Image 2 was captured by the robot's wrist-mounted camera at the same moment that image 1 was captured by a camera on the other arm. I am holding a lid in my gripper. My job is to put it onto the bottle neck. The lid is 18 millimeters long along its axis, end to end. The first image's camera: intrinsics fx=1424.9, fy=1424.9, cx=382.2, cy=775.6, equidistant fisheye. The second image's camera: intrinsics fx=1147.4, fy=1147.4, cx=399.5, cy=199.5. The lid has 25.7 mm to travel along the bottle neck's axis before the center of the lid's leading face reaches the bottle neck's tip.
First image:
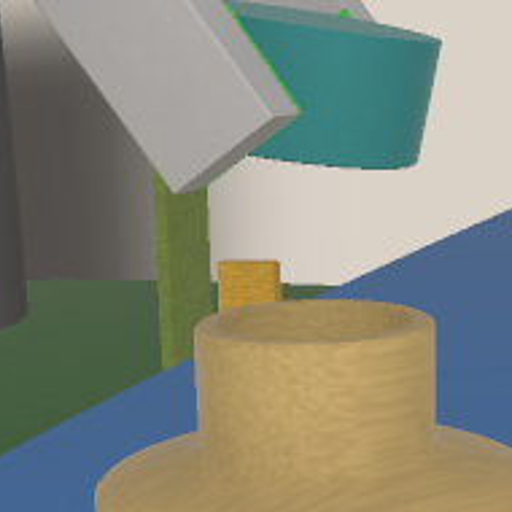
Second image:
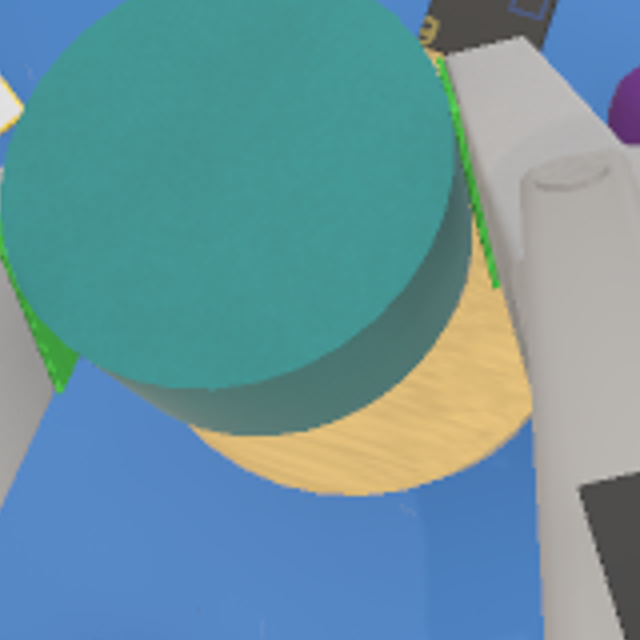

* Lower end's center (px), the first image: [278, 138]
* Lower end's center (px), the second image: [273, 237]
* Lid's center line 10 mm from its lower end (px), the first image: [289, 70]
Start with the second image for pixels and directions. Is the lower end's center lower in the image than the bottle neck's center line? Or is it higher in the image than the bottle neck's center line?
Lower
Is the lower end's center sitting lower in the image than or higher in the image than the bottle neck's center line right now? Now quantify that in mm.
6.4 mm lower
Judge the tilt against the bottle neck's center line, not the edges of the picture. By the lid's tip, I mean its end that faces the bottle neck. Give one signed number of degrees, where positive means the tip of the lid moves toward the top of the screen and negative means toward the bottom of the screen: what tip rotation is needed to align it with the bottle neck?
11
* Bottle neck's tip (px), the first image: [314, 319]
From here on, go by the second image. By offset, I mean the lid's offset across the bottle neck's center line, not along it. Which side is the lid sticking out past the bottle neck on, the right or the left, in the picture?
left
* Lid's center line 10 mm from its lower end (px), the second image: [246, 197]
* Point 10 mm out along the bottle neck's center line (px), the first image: [312, 250]
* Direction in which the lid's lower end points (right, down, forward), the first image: [-0.18, 0.82, 0.54]
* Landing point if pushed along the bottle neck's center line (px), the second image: [316, 277]
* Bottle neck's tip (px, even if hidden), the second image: [326, 224]
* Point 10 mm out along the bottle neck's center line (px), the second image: [312, 207]
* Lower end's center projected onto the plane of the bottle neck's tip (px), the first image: [282, 314]
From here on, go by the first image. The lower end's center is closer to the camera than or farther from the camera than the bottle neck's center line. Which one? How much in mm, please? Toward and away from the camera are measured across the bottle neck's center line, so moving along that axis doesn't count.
4.7 mm farther
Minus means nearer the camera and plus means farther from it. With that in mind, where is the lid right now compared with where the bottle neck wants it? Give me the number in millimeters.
+4.7 mm
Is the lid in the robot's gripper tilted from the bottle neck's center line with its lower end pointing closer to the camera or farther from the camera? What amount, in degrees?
4° farther
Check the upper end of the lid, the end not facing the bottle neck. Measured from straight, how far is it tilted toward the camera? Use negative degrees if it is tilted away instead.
4°
